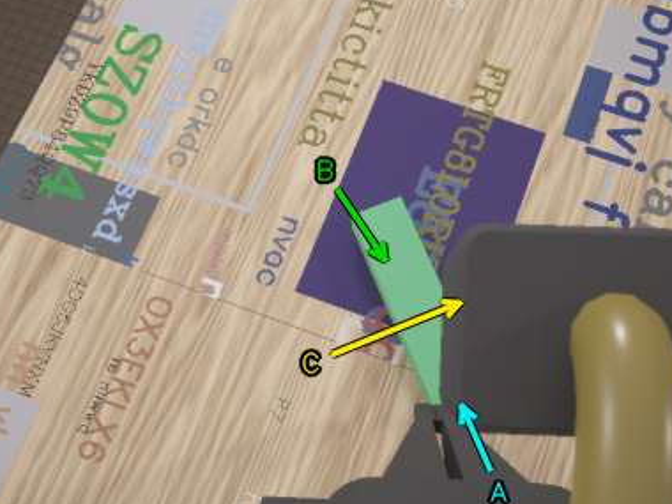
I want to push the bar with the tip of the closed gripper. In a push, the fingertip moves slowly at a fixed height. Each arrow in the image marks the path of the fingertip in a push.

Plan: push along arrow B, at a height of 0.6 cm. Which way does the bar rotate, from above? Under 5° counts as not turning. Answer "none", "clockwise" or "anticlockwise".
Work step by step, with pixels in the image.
The push goes from (338, 190) to (384, 259).
In the image, it goes mostly down.
The center of mass is at (418, 309).
The push's line passes through the center of mass.
Pushing down, through the center of mass, slides it with almost no turn.
Answer: none
